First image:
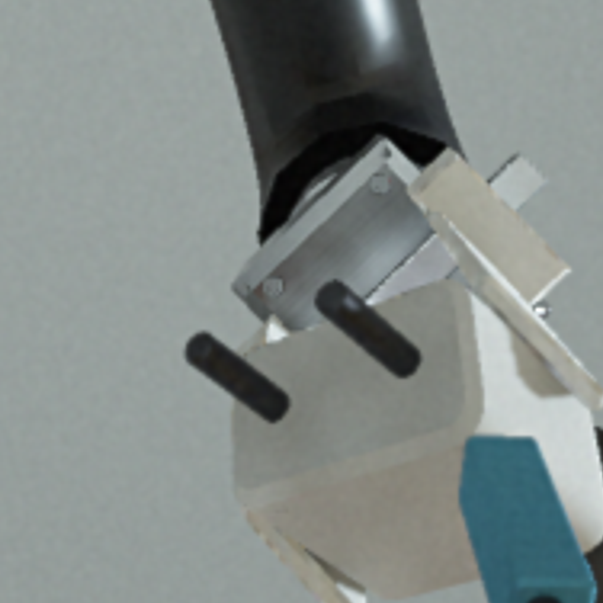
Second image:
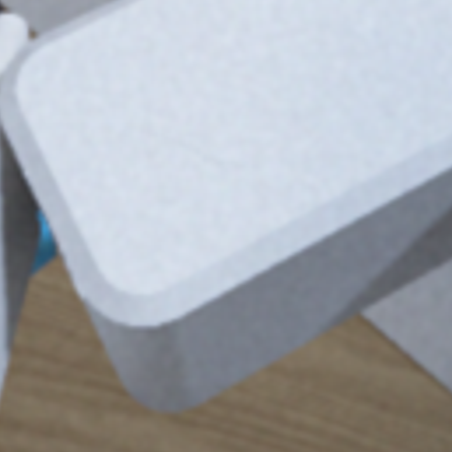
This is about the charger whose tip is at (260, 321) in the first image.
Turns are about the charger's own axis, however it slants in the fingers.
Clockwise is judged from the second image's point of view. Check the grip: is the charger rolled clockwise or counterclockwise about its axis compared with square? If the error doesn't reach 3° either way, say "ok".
Counterclockwise
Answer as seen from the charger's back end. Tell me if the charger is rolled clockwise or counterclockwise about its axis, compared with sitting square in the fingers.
Counterclockwise
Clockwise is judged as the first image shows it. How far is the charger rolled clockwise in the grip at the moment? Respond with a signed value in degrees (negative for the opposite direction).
29
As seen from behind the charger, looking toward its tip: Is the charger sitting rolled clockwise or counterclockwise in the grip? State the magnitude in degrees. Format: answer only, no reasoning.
29° counterclockwise
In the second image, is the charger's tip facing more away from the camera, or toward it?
Away
